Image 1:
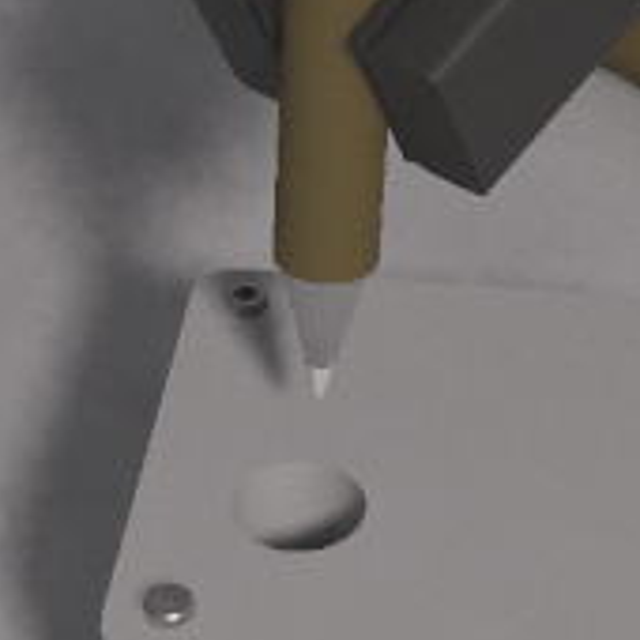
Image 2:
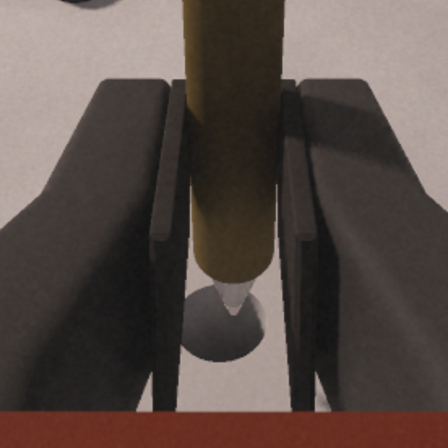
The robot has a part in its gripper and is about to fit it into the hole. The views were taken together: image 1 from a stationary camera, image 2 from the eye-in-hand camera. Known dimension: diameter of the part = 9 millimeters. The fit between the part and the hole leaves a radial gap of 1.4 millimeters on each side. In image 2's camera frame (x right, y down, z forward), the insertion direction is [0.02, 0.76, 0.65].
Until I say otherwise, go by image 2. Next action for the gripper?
Swing the part's top 6° farther from the camera, pivoting on its leading end. Move the part 2 mm left and 5 mm farther from the camera. Then guide it straight in.

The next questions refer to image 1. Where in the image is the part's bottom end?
(318, 393)

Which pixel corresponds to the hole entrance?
(299, 505)

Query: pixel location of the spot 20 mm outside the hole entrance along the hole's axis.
(294, 326)

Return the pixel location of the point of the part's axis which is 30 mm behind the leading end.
(335, 88)

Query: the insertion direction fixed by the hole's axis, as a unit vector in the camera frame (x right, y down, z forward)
[-0.01, 0.78, 0.63]

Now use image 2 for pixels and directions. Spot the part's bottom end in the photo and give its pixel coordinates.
(233, 312)

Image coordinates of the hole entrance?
(220, 322)

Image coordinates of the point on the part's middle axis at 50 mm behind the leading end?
(233, 31)

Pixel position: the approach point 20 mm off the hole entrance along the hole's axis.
(216, 220)

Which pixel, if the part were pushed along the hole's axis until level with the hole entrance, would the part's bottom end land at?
(234, 354)

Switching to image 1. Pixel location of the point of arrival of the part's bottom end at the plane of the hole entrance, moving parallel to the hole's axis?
(319, 469)
